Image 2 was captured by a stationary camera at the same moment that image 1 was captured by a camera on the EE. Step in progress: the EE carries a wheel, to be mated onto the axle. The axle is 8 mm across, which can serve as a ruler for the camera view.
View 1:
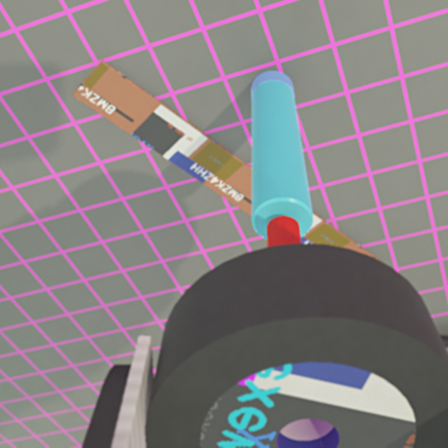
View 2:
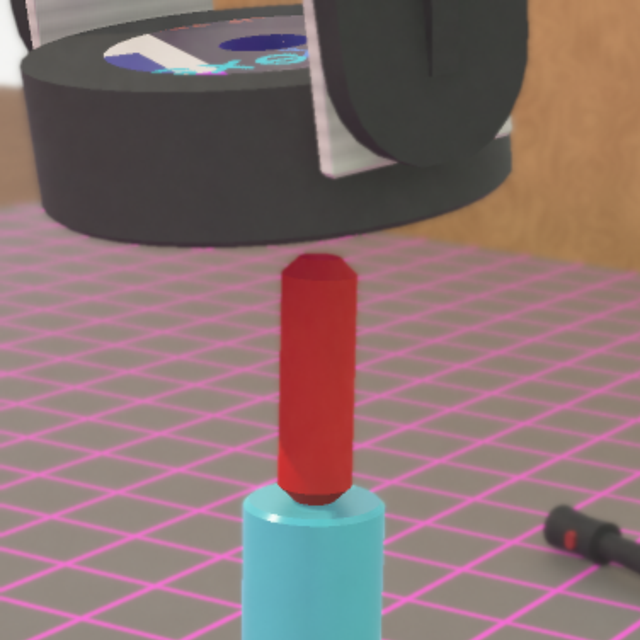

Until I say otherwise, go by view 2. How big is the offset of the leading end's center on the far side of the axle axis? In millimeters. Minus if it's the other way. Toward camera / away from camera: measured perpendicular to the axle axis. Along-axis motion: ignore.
-2.6
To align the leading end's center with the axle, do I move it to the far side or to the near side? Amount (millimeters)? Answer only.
2.6 mm to the far side
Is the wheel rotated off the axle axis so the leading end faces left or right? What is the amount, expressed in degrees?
7° right
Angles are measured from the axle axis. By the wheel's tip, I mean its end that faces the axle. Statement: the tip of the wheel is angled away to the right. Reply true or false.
true
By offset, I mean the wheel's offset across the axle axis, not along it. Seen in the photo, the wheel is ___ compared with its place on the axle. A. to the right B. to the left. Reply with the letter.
B
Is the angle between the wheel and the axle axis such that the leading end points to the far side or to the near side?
far side
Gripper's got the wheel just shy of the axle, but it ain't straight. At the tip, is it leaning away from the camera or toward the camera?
Away
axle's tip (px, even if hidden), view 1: [290, 325]
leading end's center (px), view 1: [297, 349]
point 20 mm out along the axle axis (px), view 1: [300, 447]
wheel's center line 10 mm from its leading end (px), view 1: [304, 407]
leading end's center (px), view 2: [282, 186]
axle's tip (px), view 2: [319, 256]
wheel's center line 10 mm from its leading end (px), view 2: [270, 89]
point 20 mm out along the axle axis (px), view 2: [324, 62]
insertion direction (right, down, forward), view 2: [-0.07, 0.95, 0.30]
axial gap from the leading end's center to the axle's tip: 7.5 mm
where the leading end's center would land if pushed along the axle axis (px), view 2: [280, 259]
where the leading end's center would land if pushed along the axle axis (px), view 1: [293, 310]
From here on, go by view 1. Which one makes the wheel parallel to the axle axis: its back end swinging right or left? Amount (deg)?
2° left
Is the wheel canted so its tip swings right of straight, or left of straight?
Left
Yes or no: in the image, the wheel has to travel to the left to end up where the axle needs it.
Yes
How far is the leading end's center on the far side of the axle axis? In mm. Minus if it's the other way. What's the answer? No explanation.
-4.7
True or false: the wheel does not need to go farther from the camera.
False
